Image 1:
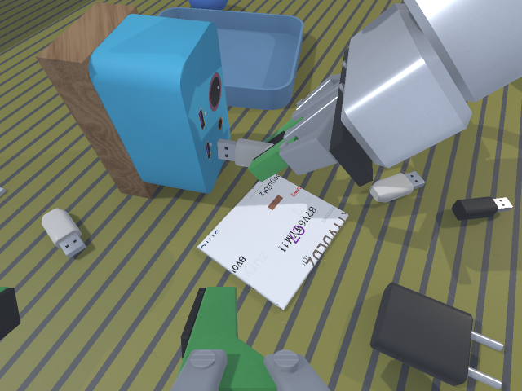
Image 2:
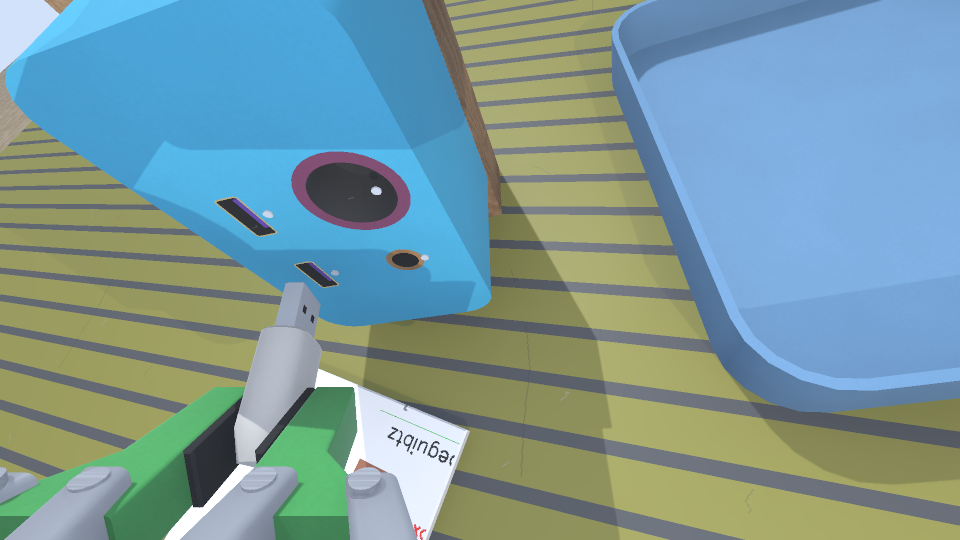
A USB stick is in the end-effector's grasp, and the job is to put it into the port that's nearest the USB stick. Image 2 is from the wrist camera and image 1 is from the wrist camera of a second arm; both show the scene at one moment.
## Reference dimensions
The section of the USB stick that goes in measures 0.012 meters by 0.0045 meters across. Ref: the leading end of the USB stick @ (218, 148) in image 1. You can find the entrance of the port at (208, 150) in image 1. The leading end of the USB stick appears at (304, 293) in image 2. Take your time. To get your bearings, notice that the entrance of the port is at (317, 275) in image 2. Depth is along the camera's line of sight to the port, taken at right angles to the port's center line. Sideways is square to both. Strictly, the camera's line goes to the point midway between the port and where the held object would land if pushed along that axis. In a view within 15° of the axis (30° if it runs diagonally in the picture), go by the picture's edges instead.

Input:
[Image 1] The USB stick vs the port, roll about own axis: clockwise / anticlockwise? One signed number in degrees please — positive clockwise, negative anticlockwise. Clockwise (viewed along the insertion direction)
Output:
16
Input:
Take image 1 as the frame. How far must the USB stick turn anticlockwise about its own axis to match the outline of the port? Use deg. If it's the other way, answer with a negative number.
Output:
16
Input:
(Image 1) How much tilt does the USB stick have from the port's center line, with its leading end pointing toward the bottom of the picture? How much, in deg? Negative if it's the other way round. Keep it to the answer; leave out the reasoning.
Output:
0
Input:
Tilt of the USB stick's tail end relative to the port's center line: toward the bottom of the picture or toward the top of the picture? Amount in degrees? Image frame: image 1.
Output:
0°
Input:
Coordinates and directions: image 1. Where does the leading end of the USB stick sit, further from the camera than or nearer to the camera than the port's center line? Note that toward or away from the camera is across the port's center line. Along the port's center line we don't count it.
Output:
nearer
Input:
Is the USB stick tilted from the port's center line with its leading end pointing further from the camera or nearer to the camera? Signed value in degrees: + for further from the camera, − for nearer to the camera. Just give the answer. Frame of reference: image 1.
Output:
0
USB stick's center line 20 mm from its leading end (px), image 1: (249, 153)
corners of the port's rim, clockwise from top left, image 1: (208, 140), (210, 154), (208, 159), (205, 146)
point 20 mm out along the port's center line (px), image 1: (238, 155)
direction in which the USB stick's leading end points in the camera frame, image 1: [-0.97, -0.18, 0.14]
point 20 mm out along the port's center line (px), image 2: (301, 347)
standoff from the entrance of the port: 7 mm
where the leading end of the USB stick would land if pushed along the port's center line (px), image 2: (309, 269)
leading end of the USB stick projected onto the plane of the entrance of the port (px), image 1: (207, 146)
